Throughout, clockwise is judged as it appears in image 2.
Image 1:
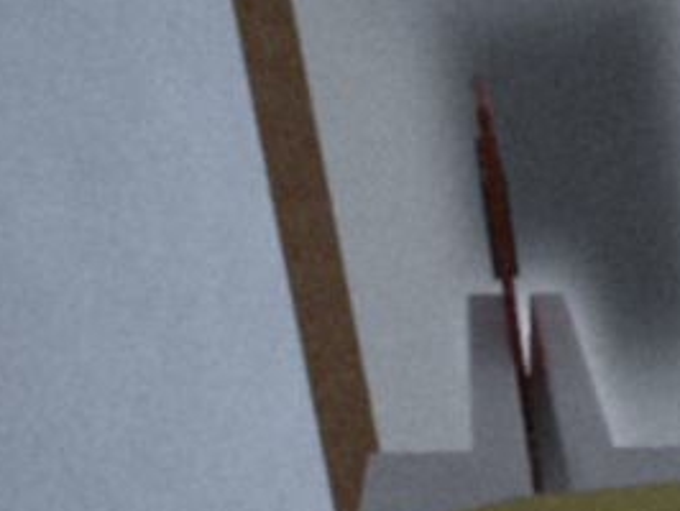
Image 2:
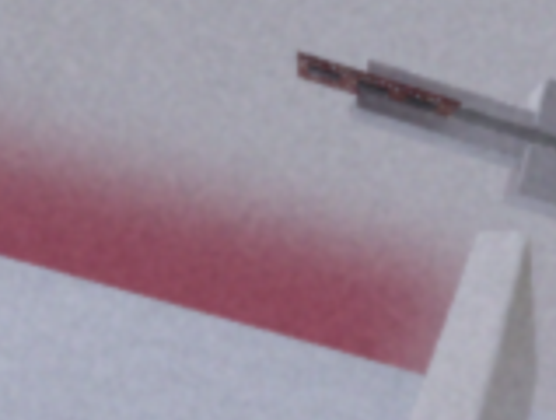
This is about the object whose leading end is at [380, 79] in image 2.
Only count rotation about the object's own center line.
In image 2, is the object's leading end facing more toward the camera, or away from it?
Toward
